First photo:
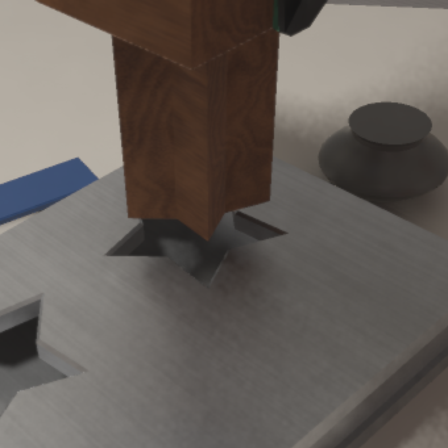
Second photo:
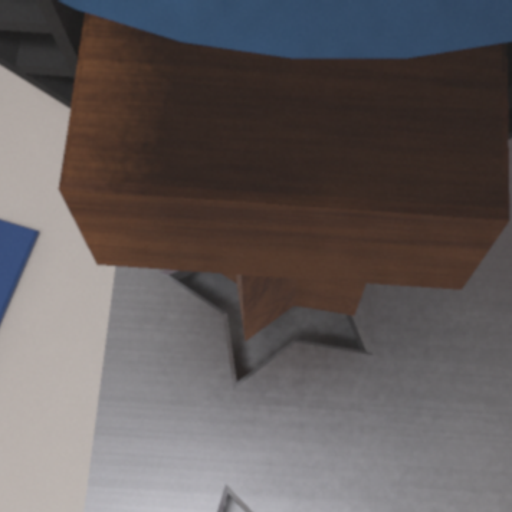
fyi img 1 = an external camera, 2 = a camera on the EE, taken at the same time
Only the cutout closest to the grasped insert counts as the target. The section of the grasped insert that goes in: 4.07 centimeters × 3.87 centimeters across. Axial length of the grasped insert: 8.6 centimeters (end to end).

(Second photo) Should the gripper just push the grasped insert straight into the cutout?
Yes. It's lined up and straight, so push it straight in.
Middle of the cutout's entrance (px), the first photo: (191, 226)
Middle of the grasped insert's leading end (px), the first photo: (195, 199)
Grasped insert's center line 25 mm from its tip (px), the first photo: (194, 123)
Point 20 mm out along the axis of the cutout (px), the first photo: (190, 169)
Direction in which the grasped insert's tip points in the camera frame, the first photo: [0.07, 0.71, 0.70]
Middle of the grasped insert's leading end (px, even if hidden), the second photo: (280, 260)
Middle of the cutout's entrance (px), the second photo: (279, 281)
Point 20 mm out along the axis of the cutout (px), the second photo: (281, 248)
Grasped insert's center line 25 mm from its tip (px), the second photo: (284, 213)
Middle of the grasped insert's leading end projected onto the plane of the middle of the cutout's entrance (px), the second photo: (279, 274)
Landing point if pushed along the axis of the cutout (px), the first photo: (196, 223)
